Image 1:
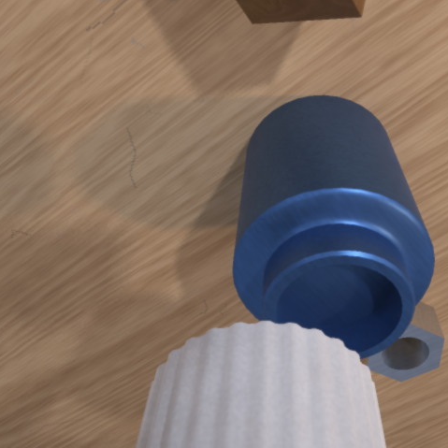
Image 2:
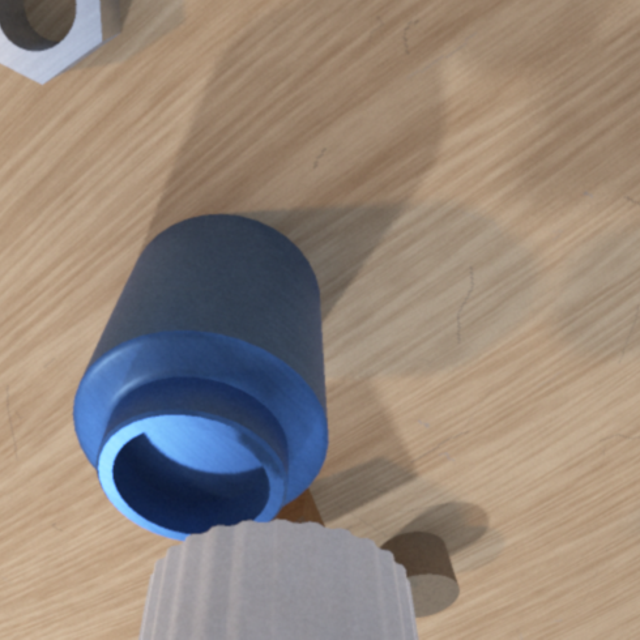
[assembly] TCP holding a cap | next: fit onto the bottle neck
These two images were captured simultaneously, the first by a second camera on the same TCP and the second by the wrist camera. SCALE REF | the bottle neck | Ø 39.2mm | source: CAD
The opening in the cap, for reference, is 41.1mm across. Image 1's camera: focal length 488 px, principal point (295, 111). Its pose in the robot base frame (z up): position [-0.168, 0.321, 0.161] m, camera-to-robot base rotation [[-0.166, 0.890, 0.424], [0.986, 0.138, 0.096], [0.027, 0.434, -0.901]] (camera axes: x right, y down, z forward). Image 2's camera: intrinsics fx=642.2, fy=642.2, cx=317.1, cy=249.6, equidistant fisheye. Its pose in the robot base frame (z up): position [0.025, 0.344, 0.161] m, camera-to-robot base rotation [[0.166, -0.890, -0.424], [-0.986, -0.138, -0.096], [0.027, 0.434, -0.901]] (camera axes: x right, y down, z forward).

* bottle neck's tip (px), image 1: (339, 312)
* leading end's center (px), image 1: (263, 400)
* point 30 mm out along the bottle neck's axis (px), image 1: (355, 434)
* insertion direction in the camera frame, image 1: [-0.03, -0.43, 0.90]
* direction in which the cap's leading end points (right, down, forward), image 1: [-0.03, -0.43, 0.90]
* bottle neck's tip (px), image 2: (190, 485)
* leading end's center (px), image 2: (279, 600)
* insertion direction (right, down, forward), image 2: [-0.03, -0.43, 0.90]
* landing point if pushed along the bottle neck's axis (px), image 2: (281, 498)
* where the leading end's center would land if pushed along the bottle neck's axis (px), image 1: (266, 303)

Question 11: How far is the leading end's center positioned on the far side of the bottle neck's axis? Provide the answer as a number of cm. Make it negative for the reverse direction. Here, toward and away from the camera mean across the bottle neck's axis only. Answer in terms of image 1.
-0.44

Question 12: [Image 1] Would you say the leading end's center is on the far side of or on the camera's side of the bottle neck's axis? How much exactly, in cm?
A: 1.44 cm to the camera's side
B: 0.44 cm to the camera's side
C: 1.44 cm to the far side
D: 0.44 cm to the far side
B

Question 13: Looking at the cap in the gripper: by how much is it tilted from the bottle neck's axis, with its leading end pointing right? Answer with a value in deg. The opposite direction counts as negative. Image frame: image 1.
0
